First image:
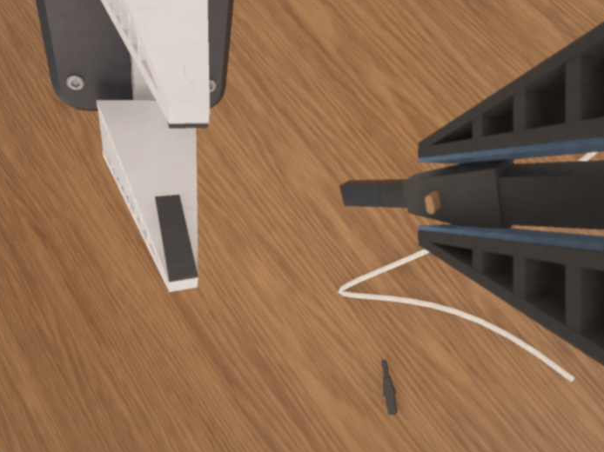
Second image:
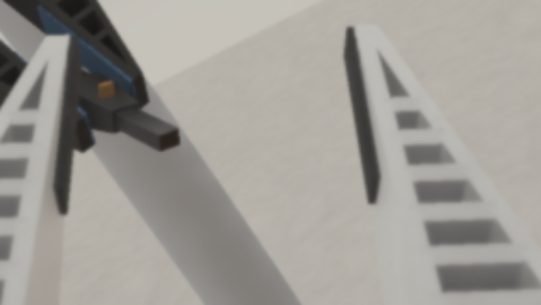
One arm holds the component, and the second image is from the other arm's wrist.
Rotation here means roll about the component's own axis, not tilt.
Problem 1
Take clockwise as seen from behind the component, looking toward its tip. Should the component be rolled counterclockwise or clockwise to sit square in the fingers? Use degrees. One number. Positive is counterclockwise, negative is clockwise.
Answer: -20

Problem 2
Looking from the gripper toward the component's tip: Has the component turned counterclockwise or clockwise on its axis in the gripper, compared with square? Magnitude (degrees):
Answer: counterclockwise, 20 degrees
